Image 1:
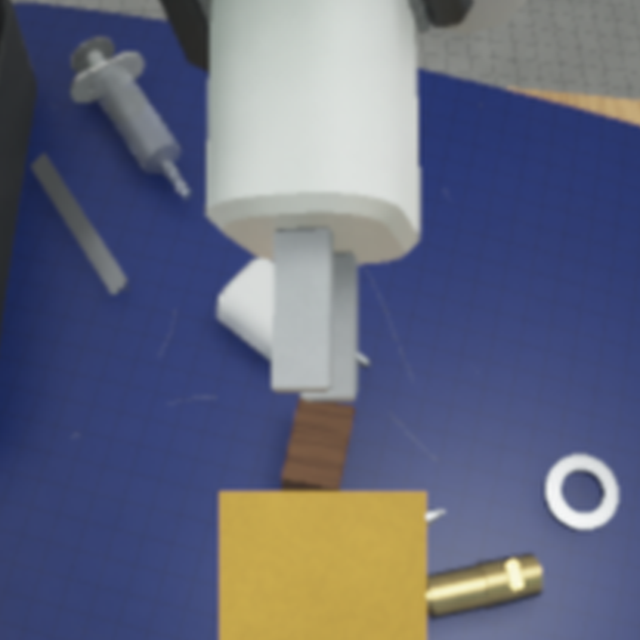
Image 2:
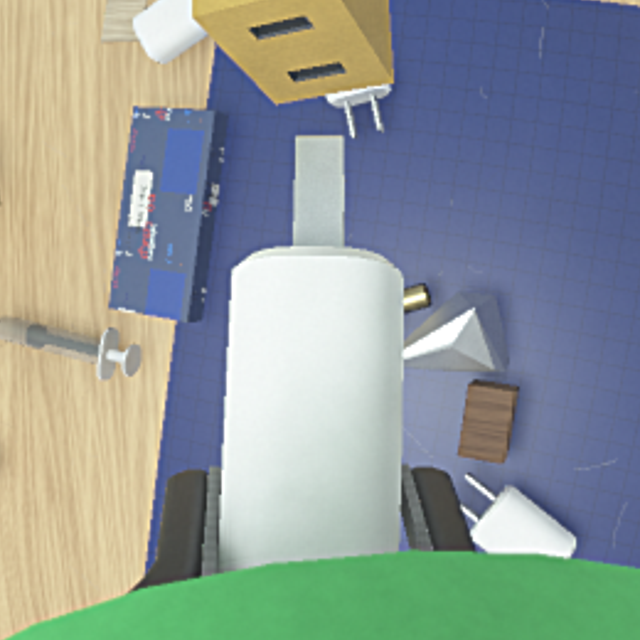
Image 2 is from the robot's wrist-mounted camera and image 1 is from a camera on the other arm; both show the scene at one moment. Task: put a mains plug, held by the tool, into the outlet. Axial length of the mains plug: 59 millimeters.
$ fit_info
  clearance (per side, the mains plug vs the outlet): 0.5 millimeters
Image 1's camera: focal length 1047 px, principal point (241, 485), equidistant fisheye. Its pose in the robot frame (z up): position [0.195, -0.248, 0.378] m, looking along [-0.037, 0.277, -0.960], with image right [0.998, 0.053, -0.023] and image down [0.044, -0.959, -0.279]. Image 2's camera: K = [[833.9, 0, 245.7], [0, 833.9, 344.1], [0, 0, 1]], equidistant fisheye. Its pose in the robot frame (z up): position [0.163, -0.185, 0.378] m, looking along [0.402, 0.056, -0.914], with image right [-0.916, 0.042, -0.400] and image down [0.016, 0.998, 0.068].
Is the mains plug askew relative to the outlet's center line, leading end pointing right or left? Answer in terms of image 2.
right
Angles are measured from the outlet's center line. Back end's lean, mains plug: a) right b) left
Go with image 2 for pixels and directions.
b
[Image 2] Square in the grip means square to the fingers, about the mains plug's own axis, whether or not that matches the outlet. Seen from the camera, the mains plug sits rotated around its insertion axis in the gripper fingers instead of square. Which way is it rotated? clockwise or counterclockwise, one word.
counterclockwise
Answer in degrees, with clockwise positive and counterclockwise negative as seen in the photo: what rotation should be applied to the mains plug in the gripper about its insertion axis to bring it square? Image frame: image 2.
+7°
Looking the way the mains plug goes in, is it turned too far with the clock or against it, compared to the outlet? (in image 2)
With it
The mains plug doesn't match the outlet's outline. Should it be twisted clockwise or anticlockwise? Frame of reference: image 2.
anticlockwise
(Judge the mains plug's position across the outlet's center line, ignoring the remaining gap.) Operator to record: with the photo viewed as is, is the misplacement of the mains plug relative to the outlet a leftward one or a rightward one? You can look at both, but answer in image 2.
Rightward
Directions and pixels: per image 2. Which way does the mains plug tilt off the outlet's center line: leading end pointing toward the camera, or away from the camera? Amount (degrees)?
away, 1°
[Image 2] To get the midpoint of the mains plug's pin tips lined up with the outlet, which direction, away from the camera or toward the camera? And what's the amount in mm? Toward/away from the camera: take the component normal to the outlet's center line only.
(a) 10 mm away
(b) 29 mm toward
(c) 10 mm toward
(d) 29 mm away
c
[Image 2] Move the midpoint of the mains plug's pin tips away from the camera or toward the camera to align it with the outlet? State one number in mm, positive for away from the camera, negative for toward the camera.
-10
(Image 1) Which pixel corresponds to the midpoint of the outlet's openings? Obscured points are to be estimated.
(313, 494)
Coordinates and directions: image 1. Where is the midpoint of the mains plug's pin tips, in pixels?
(316, 396)
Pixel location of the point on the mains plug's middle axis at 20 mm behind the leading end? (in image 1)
(317, 224)
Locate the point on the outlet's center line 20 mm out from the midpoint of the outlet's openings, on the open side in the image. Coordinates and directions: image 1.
(312, 301)
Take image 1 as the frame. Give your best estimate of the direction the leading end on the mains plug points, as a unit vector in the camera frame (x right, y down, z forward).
[-0.02, 1.00, 0.00]
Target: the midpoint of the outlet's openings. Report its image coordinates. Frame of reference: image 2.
(299, 51)
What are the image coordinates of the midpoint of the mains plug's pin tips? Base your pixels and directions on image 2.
(322, 156)
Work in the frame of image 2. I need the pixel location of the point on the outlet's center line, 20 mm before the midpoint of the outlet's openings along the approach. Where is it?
(300, 186)
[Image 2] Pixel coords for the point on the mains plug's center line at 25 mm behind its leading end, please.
(318, 329)
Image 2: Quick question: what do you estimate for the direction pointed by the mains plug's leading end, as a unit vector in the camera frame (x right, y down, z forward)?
[0.05, -0.98, 0.21]
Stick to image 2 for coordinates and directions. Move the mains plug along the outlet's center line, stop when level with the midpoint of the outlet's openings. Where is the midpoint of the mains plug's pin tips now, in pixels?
(320, 87)
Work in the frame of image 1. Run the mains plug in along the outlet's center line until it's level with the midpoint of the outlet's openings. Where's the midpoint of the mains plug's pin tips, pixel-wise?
(316, 496)
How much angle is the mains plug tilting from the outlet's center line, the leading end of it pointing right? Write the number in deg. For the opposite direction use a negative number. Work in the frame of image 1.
-1
